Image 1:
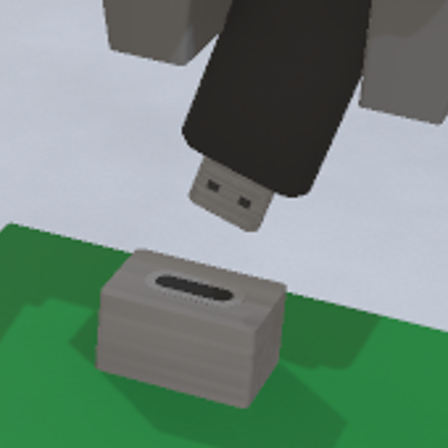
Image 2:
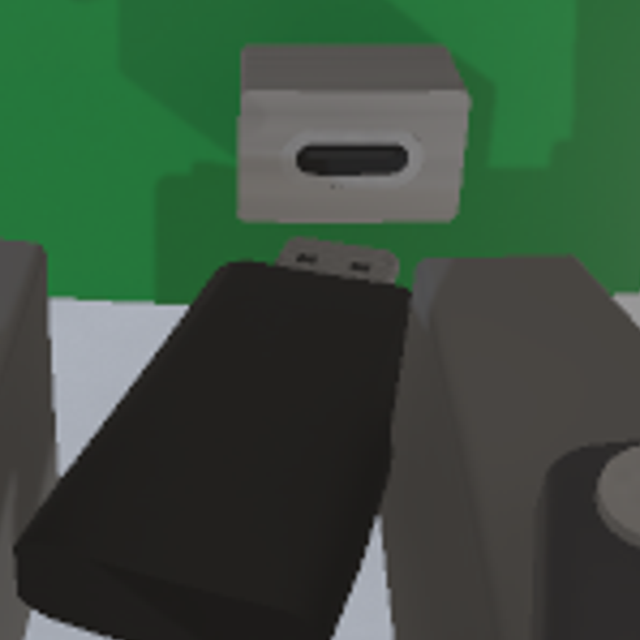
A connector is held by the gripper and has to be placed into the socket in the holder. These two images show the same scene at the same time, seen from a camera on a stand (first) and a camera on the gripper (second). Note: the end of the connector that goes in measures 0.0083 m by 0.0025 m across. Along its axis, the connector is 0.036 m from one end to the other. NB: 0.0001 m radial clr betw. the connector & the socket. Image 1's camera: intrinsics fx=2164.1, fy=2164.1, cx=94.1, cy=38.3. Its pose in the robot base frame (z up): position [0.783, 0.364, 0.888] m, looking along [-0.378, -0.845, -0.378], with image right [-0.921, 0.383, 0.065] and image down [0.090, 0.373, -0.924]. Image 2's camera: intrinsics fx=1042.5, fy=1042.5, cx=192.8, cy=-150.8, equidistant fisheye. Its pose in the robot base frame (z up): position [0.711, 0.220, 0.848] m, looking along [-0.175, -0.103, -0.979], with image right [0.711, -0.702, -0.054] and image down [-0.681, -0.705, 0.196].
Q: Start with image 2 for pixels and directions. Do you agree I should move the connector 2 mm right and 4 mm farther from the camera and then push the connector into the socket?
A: Not yet. That move goes the wrong way. Tilt the connector's back end 15° right and 9° farther from the camera, pivoting on its leading end. Shift the connector 2 mm right and 4 mm closer to the camera. Then guide it straight in.
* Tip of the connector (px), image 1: [223, 212]
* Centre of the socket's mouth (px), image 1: [194, 288]
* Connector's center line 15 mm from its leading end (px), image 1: [270, 101]
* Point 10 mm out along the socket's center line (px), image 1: [202, 202]
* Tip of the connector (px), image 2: [342, 257]
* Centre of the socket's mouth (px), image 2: [352, 159]
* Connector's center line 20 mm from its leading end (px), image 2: [264, 417]
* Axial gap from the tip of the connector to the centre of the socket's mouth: 7 mm
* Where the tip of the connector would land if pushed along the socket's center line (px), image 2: [335, 205]
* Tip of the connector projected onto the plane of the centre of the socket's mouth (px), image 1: [217, 274]
